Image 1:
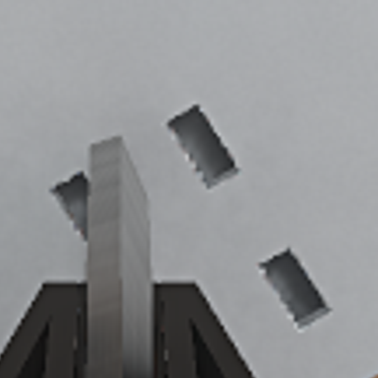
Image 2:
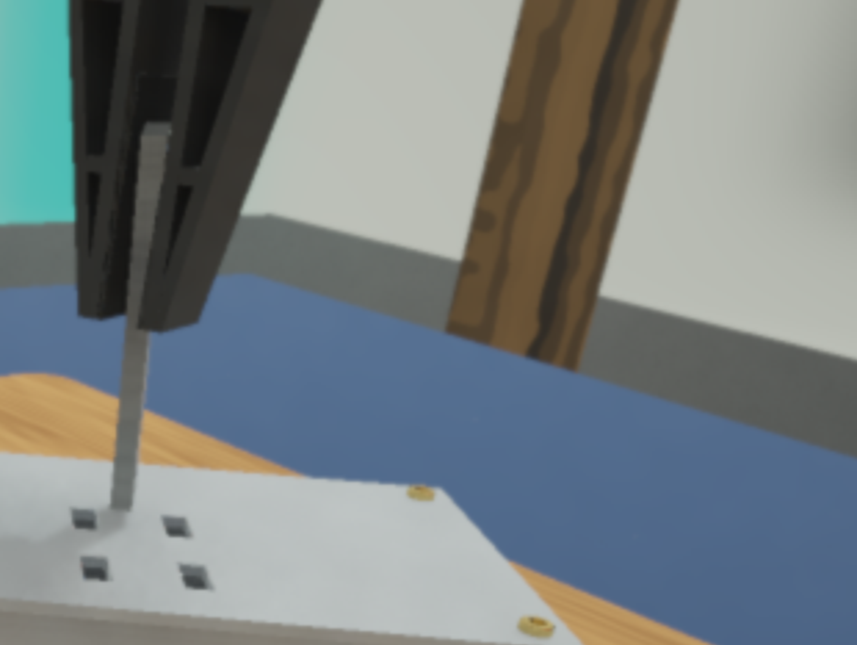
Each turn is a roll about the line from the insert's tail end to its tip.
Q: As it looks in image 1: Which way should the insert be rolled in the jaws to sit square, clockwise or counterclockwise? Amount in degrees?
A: 21° clockwise

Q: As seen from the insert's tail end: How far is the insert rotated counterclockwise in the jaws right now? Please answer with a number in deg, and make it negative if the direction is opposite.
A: 21

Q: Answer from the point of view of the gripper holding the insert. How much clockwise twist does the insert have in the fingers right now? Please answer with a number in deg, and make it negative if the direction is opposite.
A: -21

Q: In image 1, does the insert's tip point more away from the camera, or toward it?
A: away
